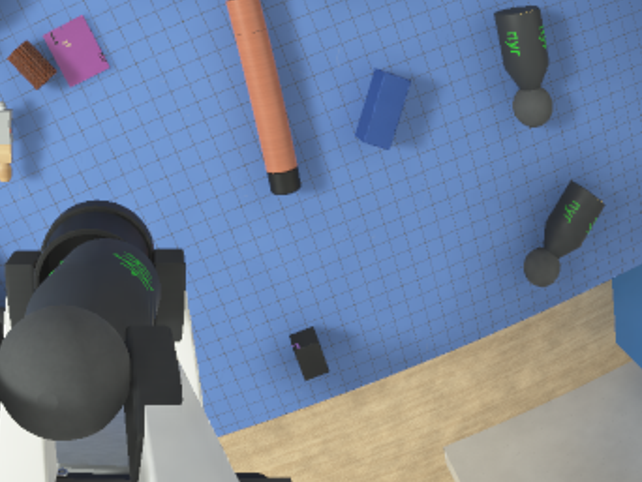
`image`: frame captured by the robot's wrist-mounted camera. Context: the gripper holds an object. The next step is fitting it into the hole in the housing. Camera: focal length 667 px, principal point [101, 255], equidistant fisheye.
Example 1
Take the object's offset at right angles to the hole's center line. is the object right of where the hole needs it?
yes
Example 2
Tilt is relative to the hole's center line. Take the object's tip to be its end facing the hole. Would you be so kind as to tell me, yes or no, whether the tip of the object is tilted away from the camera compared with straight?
Yes
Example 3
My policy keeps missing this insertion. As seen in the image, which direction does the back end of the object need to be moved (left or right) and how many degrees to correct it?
Right, 5 degrees
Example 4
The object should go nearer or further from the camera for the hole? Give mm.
Further, 1.9 mm.
